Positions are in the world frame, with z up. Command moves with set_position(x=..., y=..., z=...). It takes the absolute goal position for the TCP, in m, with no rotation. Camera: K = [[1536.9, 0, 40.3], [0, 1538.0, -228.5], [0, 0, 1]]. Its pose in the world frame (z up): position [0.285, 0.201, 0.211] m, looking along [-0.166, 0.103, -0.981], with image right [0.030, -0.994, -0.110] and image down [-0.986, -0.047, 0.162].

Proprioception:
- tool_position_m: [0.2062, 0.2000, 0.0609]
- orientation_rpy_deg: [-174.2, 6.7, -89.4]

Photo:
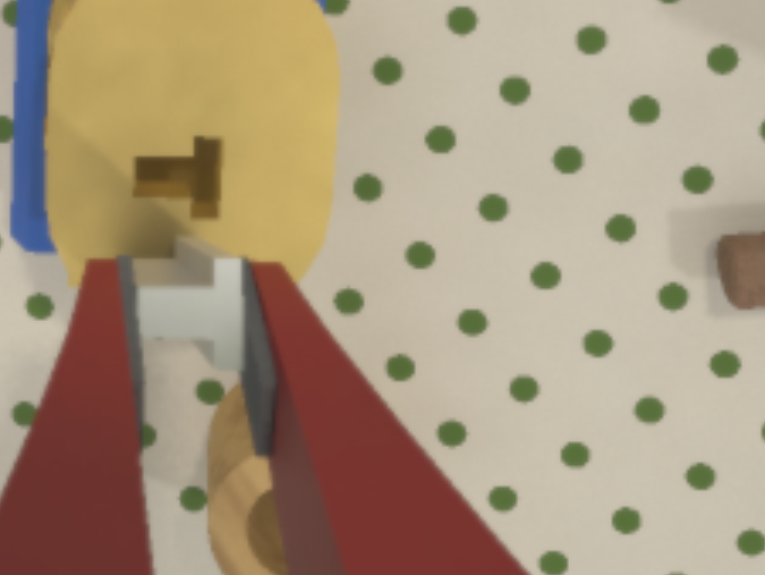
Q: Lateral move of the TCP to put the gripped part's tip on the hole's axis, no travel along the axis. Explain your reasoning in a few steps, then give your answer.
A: Now at [0.2062, 0.2000, 0.0609]
Move by [0.0128, -0.0023, -0.0003]
x: 0.2062 + 0.0128 = 0.2190
y: 0.2000 - 0.0023 = 0.1977
z: 0.0609 - 0.0003 = 0.0606
Answer: set_position(x=0.2190, y=0.1977, z=0.0606)
